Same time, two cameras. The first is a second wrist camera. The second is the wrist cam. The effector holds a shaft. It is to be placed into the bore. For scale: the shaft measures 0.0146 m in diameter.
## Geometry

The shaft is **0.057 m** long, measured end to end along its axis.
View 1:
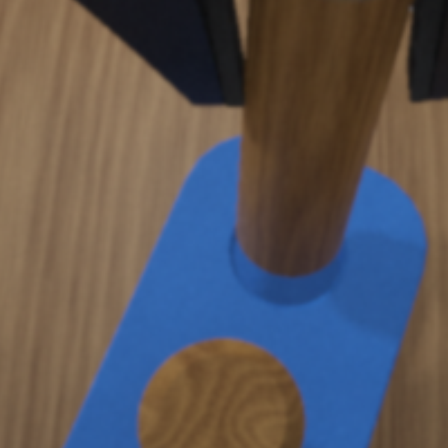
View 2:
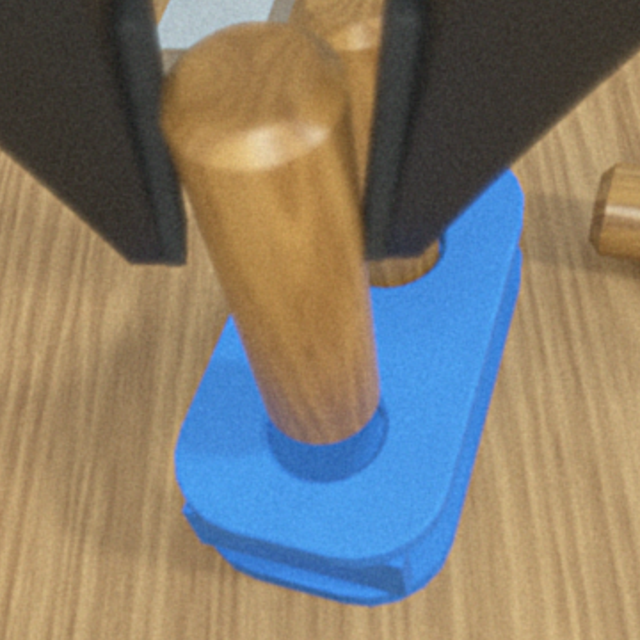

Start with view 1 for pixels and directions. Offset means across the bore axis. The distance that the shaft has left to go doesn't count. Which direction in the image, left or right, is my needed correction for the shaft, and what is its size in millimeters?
Right, 0.8 mm

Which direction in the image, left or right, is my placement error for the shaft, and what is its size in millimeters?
Left, 0.8 mm

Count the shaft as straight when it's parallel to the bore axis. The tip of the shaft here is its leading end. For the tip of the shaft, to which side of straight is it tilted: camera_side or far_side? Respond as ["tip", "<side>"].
["tip", "camera_side"]

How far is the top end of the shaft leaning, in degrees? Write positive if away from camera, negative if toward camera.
+5°

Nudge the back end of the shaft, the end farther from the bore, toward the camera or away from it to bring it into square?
Toward the camera

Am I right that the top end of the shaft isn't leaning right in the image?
Yes

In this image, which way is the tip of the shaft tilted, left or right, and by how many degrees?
Right, 5 degrees
